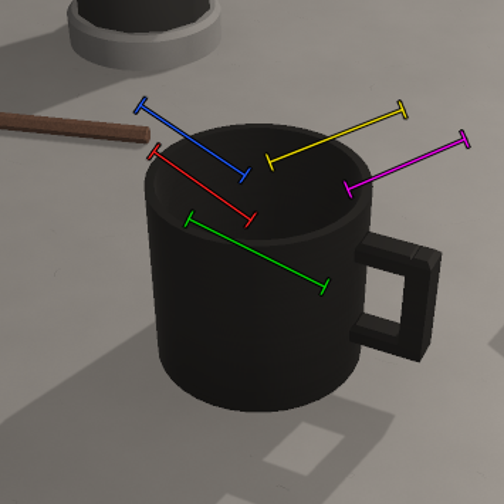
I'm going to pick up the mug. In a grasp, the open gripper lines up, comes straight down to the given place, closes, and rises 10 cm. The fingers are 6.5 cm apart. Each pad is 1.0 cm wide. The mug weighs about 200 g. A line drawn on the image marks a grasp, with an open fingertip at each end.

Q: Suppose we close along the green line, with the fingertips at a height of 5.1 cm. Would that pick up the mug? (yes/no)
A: no
